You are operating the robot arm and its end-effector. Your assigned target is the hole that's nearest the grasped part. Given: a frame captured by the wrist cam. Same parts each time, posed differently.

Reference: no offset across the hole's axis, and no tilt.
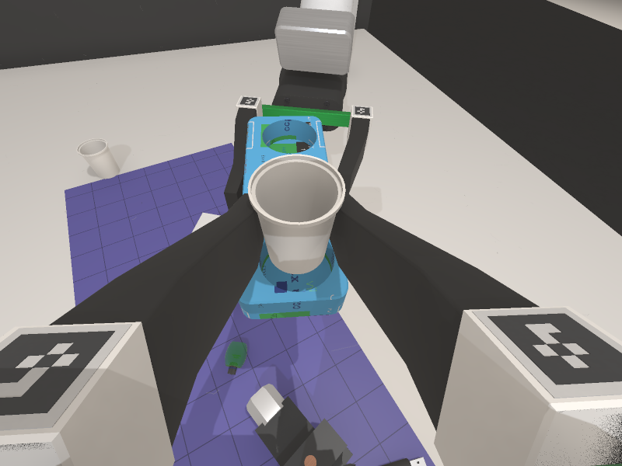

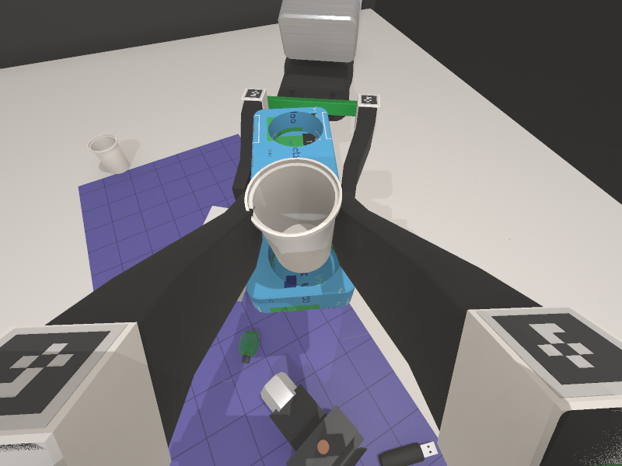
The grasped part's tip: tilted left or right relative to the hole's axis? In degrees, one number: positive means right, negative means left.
4
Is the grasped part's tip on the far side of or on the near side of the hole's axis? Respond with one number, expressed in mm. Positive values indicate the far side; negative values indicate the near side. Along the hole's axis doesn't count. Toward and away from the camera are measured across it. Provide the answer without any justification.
-1.1
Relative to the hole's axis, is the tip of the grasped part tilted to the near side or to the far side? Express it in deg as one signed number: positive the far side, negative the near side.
4

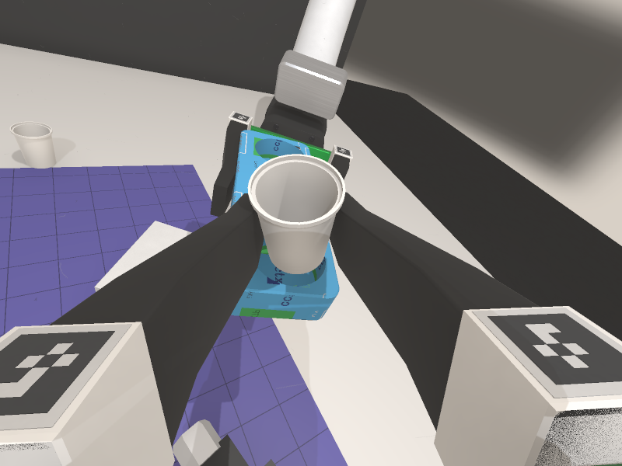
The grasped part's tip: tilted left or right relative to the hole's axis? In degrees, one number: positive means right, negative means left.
12
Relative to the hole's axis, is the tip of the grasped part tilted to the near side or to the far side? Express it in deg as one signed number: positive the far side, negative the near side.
15

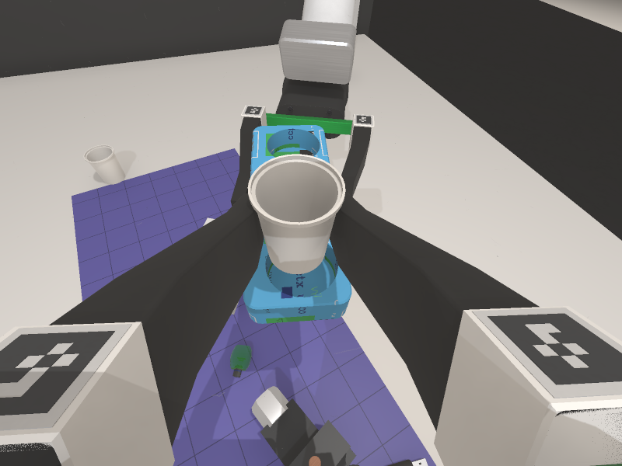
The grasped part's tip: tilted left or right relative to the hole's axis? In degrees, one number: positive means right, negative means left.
0
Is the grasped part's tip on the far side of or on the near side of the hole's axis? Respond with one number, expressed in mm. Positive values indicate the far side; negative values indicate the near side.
-0.3
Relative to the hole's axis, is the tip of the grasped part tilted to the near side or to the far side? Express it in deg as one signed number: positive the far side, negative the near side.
0
